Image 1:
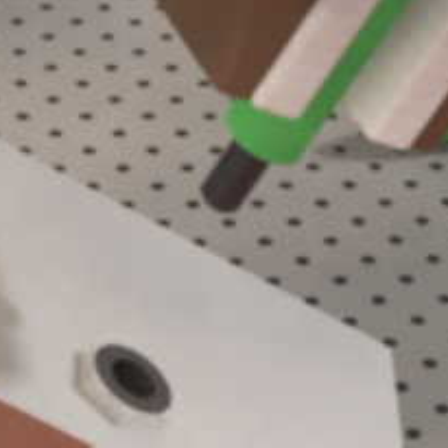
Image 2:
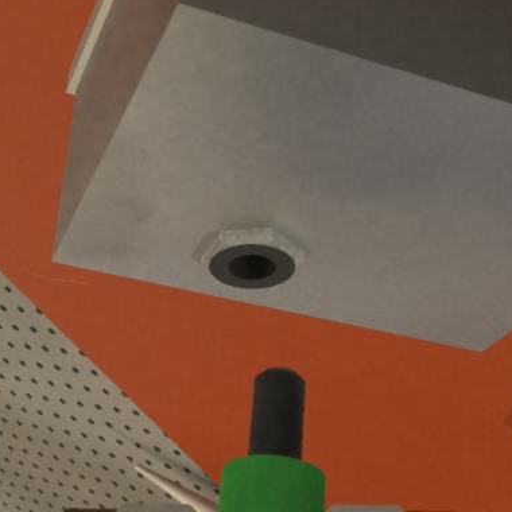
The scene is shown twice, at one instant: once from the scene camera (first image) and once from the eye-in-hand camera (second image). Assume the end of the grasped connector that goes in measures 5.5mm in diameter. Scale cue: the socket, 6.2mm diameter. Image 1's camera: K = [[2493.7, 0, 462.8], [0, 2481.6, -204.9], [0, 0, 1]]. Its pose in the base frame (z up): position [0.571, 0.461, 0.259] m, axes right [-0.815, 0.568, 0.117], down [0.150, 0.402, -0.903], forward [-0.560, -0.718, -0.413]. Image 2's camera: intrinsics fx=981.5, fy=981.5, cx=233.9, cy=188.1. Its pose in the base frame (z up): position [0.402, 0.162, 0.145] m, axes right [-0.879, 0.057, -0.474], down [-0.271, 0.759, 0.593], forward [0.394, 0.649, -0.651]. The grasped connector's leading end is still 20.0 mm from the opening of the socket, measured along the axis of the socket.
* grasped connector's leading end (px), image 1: (216, 202)
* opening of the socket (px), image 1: (133, 379)
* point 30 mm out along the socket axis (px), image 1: (276, 203)
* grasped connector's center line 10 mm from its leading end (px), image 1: (258, 141)
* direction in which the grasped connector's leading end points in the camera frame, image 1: [-0.53, 0.78, 0.32]
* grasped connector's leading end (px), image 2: (280, 374)
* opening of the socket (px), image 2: (252, 267)
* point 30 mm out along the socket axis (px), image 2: (250, 500)
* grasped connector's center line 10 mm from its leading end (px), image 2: (274, 465)
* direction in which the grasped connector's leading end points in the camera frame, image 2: [0.09, -0.80, 0.59]
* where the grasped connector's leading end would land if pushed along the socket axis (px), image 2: (278, 219)
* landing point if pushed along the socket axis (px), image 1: (124, 315)

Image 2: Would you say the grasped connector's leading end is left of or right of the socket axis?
right

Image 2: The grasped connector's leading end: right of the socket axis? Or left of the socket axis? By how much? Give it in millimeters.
right, 3.3 mm

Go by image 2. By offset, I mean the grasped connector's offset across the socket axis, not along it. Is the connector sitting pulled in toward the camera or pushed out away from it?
Pulled in toward the camera, 11.1 mm.

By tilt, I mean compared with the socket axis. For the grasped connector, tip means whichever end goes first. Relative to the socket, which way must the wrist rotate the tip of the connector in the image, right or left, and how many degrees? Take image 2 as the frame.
Left, 4 degrees

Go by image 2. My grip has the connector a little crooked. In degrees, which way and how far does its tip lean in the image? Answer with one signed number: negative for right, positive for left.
-4°
